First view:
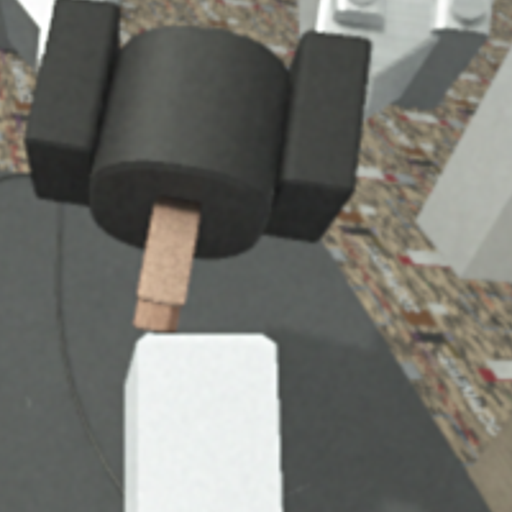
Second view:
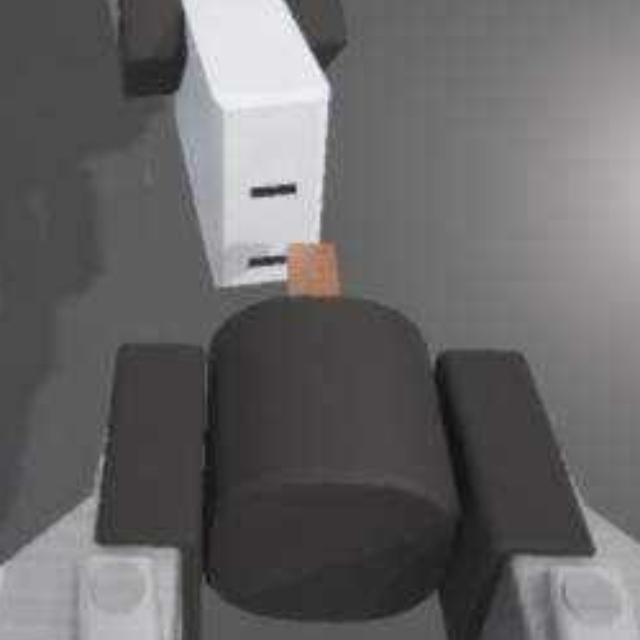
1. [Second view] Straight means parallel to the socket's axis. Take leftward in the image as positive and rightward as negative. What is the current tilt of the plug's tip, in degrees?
-11.7°

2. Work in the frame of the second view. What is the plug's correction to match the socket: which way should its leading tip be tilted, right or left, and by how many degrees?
Left, 11.7 degrees

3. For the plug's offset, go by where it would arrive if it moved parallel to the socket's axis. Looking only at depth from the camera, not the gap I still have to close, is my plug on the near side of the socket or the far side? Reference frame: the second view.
It's on the far side.

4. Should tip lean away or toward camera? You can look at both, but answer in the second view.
away

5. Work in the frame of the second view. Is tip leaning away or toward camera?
toward

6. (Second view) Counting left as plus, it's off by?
-2.1 mm

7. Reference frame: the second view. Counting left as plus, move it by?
2.1 mm
